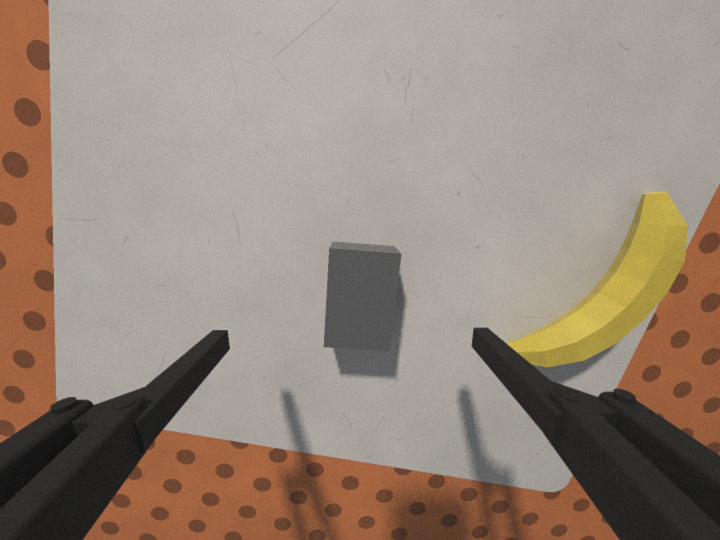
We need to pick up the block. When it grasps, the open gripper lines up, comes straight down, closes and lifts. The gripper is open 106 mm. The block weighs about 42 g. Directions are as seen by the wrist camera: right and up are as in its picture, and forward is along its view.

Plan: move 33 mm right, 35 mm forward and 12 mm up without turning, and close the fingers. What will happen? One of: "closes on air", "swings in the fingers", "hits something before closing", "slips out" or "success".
success
